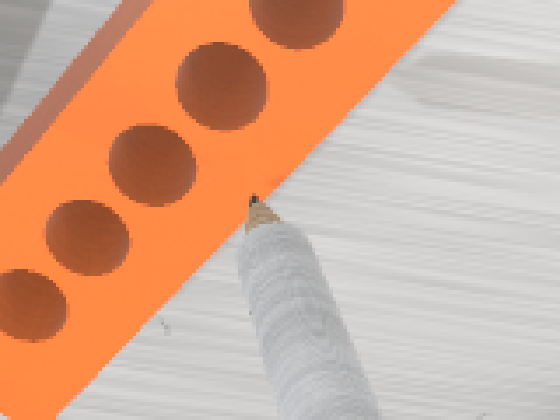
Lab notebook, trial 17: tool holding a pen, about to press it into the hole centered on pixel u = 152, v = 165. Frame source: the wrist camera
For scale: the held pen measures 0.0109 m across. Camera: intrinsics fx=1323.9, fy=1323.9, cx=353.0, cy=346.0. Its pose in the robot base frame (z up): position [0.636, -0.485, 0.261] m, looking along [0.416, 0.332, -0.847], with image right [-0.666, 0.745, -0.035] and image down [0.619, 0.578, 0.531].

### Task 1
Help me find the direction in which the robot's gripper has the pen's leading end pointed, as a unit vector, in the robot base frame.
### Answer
[0.21, -0.11, -0.97]
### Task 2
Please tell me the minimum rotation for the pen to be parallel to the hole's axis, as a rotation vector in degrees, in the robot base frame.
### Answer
[7, 12, 0]
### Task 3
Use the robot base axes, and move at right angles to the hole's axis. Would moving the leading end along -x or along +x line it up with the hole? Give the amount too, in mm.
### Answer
9.9 mm +x
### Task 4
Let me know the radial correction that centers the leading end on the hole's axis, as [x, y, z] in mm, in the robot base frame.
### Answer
[9.9, -13.7, 0.0]
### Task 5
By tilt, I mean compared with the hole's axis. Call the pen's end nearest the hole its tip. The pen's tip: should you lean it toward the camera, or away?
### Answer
toward
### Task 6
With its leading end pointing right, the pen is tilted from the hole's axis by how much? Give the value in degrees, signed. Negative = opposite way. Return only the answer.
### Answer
-11
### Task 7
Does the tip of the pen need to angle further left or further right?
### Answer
Further right
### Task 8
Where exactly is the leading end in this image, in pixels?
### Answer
[253, 198]
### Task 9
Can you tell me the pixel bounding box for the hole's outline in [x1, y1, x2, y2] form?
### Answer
[107, 123, 197, 206]
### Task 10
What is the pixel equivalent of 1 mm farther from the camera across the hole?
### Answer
5.6
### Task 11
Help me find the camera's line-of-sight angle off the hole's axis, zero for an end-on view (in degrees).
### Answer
26
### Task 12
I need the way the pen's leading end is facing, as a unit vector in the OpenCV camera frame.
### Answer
[-0.19, -0.45, 0.87]
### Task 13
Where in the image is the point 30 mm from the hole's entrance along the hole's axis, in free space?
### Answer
[117, 254]
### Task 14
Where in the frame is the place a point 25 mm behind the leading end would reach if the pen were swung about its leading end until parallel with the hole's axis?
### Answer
[235, 276]
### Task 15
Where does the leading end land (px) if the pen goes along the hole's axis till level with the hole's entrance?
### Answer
[258, 177]
